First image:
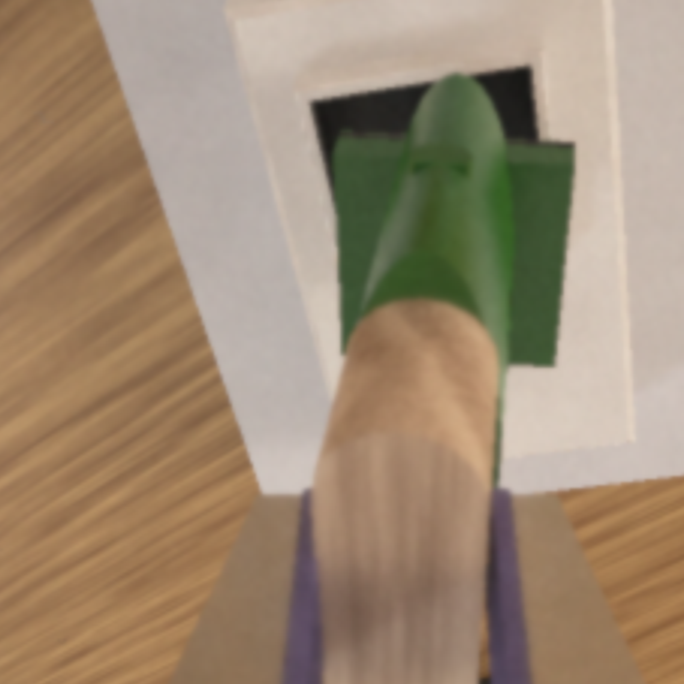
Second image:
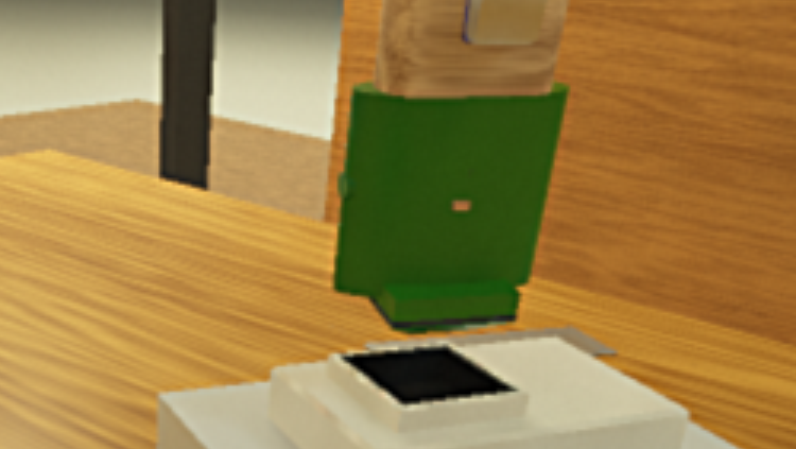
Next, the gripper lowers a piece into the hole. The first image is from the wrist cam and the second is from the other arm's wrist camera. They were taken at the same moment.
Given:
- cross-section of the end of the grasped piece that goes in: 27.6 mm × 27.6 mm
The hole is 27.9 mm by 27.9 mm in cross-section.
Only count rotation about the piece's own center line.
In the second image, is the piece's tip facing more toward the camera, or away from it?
away
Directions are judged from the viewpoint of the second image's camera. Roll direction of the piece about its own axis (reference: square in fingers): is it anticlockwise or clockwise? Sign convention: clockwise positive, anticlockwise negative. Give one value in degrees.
0
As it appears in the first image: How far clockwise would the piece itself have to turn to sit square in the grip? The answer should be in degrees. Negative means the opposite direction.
0
